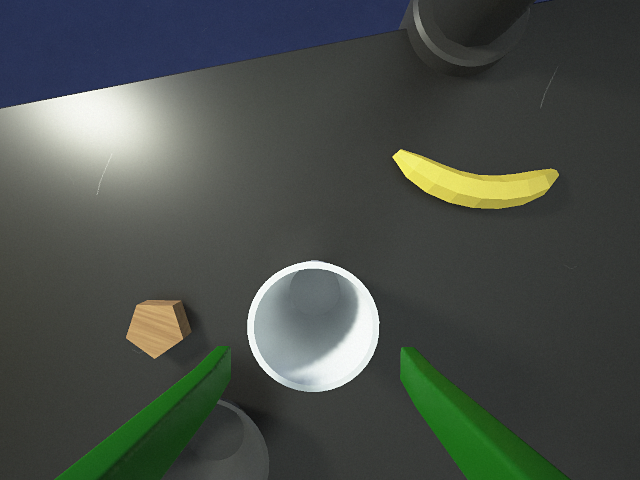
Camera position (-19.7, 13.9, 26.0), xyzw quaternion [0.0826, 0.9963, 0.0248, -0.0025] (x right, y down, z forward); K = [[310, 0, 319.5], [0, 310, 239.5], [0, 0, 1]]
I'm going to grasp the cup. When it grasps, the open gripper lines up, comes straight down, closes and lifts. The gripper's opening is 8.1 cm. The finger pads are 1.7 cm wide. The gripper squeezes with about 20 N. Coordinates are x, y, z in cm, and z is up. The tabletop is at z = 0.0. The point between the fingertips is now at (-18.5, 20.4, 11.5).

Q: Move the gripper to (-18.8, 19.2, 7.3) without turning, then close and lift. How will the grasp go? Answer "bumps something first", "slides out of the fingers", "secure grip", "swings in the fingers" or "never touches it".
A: secure grip

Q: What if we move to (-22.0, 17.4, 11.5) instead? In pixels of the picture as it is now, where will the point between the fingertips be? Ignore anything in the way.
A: (378, 290)

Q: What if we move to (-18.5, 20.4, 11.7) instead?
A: (316, 365)

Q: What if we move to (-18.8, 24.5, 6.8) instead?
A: (331, 392)

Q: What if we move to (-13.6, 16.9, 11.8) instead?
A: (199, 311)
